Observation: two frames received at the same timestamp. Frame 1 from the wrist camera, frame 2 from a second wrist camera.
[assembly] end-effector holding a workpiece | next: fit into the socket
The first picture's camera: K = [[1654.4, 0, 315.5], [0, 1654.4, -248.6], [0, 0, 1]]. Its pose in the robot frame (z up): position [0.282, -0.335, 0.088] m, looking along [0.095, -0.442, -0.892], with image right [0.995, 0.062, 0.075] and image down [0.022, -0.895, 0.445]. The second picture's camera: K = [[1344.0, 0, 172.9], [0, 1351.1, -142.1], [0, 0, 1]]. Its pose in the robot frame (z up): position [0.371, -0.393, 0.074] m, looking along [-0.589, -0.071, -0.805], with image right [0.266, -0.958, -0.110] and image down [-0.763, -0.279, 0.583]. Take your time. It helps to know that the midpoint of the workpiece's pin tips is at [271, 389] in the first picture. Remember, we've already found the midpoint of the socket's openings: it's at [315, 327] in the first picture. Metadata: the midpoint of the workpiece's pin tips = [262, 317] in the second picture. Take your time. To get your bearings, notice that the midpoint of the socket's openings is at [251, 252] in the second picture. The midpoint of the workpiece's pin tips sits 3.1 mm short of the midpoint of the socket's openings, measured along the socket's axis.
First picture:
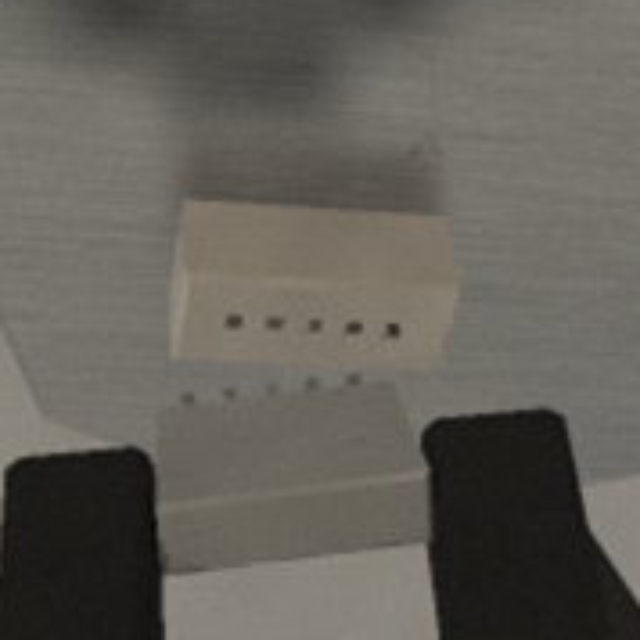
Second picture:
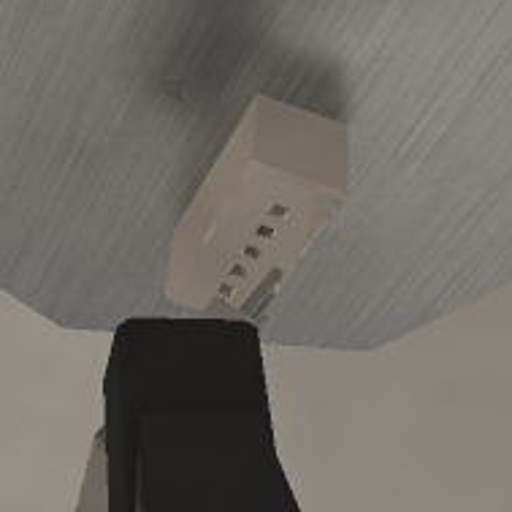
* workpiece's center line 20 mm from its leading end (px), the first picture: [297, 525]
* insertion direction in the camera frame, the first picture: [-0.08, -0.45, 0.89]
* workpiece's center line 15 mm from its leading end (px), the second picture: [143, 462]
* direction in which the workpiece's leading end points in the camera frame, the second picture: [0.56, -0.38, 0.74]
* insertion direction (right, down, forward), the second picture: [0.11, -0.58, 0.80]
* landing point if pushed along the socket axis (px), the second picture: [264, 281]
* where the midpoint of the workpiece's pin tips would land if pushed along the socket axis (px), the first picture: [268, 350]

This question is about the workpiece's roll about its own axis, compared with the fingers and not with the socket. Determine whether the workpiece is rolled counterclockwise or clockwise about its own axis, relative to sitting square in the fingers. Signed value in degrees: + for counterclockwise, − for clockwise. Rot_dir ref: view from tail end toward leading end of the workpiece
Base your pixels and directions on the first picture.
1

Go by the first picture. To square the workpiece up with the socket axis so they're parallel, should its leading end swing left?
no

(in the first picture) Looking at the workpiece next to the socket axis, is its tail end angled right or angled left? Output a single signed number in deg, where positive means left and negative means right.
-3

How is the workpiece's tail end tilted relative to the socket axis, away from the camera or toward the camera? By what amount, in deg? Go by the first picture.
toward, 29 degrees

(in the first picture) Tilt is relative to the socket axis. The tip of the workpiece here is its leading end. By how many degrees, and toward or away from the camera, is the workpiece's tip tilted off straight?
29 degrees, away from the camera.

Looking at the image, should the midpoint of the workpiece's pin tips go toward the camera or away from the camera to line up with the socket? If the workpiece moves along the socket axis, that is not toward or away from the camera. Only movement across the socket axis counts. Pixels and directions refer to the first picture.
toward

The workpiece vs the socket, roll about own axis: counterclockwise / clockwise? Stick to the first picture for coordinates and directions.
counterclockwise

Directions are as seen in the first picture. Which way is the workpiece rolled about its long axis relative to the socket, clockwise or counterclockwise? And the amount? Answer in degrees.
counterclockwise, 11 degrees
